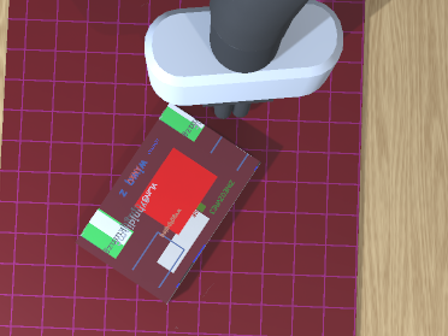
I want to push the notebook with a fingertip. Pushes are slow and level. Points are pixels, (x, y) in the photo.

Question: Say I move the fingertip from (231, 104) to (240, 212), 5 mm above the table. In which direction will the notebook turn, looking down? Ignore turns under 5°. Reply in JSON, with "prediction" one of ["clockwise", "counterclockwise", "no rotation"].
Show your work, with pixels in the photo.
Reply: In the photo, it goes mostly down.
The center of mass is at (168, 203).
The push's line passes right of the center of mass.
Pushing down, right of the center of mass, turns it clockwise.
Answer: {"prediction": "clockwise"}
